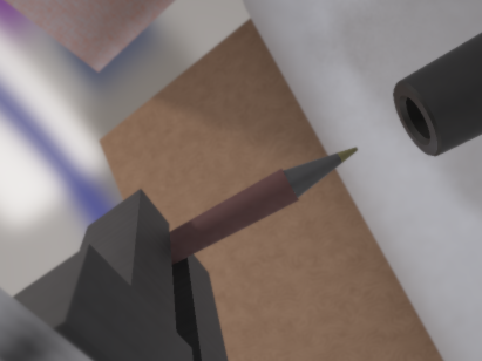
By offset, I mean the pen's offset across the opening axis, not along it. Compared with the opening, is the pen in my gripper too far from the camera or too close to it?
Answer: It's too far from the camera.
